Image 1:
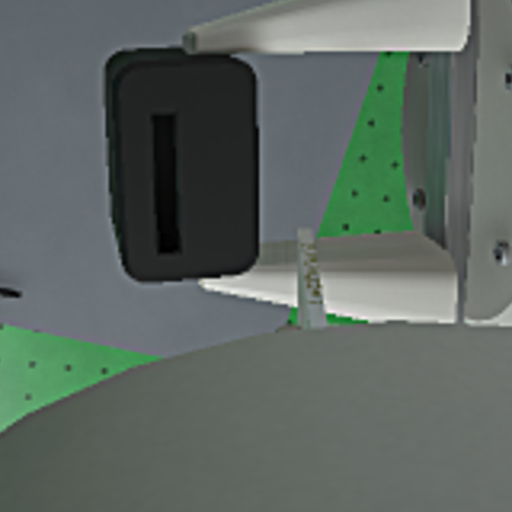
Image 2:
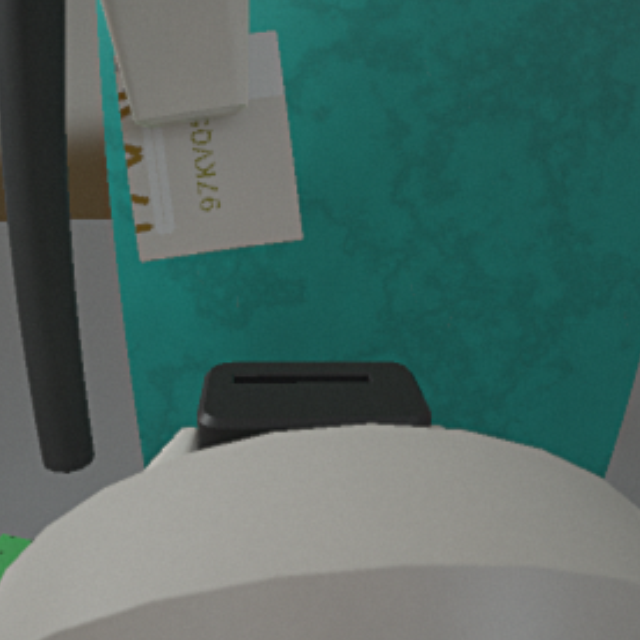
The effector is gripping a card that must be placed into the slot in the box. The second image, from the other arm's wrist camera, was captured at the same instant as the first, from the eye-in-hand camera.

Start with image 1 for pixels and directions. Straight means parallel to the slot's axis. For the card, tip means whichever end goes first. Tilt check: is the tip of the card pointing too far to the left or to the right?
right
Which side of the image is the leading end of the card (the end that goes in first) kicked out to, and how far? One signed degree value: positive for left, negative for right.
-11°
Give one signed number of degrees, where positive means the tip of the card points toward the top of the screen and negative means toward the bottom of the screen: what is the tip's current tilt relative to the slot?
7
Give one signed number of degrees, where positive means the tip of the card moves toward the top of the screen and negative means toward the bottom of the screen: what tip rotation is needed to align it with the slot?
-7
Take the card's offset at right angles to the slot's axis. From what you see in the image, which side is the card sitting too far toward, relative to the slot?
The right
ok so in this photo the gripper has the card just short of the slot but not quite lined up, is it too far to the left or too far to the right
too far to the right
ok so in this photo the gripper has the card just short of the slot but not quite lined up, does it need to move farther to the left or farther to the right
farther to the left
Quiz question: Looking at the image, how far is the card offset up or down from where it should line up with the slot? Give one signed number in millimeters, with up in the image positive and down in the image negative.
-12.8 mm
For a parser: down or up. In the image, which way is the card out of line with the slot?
down
